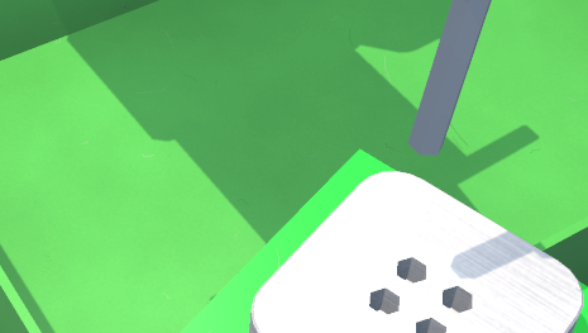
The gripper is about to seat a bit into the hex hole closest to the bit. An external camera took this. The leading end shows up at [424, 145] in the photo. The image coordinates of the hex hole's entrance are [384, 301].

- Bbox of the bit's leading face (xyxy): [407, 134, 441, 157]
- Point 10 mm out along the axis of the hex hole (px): [393, 264]
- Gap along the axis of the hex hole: 37.0 mm
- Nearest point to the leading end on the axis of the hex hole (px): [420, 150]
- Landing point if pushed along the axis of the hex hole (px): [388, 296]
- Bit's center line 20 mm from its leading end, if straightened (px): [449, 45]
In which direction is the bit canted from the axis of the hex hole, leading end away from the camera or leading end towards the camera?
Towards
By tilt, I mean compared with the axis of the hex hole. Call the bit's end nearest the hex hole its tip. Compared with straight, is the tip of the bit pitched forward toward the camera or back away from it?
The tip is pitched forward toward the camera.
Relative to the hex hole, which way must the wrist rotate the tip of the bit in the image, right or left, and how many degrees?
Right, 3 degrees
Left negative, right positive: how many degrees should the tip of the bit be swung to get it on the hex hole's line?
3°
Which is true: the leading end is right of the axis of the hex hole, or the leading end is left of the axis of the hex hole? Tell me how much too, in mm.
Right, 0.4 mm
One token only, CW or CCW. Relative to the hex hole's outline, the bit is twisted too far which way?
CW
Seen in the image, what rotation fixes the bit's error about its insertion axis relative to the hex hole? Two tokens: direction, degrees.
anticlockwise 17
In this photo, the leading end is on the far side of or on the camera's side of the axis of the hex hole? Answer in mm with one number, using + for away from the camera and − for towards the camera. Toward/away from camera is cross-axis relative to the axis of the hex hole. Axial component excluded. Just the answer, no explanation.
1.1
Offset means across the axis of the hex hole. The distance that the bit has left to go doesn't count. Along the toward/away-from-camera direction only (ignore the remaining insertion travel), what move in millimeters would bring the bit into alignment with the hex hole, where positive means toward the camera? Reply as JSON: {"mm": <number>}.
{"mm": 1.1}
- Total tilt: 6°
